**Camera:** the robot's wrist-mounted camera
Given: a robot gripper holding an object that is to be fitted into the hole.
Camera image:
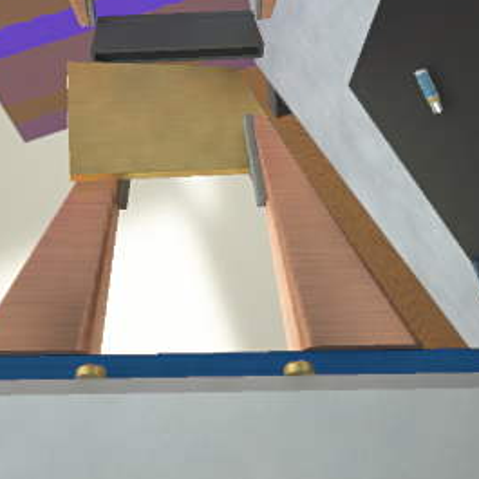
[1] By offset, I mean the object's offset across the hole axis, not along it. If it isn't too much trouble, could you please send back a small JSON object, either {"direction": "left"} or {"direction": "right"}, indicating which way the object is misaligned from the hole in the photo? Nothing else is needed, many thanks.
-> {"direction": "left"}
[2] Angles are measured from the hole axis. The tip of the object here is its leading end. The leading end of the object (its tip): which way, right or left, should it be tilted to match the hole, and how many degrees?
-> Right, 10°
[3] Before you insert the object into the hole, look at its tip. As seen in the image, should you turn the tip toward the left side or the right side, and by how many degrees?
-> The right side, 10 degrees
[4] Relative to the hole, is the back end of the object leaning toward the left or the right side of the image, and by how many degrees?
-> Toward the right side, 10 degrees
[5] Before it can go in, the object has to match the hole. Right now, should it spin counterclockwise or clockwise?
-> counterclockwise
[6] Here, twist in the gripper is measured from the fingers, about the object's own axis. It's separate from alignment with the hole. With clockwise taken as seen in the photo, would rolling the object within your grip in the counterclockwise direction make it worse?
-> No
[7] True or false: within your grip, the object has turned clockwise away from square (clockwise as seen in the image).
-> True
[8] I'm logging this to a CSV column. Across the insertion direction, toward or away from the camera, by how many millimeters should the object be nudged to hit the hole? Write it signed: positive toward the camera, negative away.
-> -1.3
